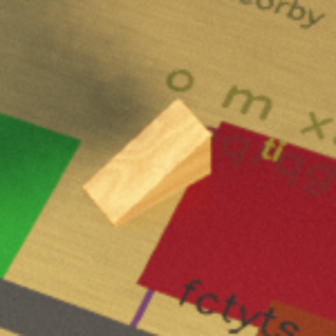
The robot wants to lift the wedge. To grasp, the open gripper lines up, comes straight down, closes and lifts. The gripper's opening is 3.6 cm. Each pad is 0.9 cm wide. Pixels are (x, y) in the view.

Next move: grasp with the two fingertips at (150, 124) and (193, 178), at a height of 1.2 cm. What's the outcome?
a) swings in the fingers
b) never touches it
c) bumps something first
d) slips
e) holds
e
